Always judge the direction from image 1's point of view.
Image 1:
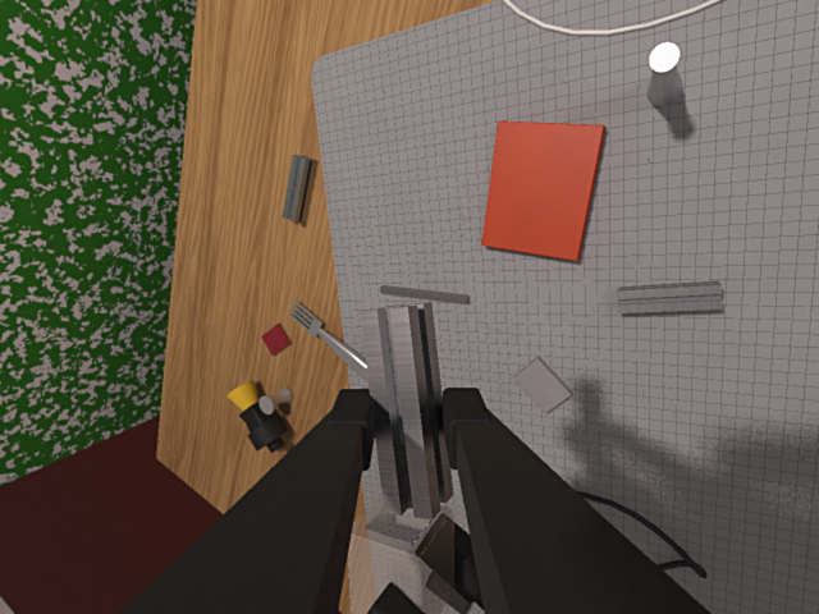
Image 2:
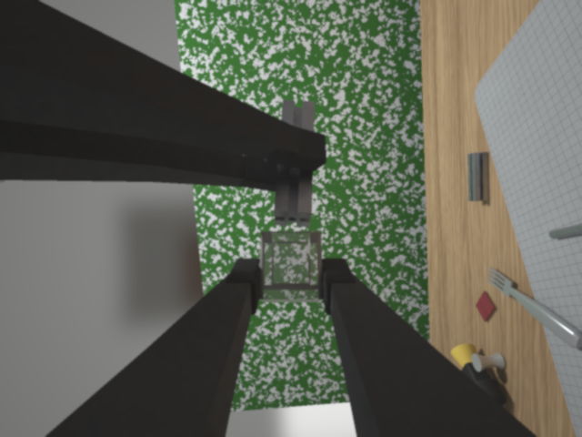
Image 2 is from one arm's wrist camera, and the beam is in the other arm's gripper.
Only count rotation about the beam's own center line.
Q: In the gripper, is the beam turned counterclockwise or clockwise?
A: clockwise
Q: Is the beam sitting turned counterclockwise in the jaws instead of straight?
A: no
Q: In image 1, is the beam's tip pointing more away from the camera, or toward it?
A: away
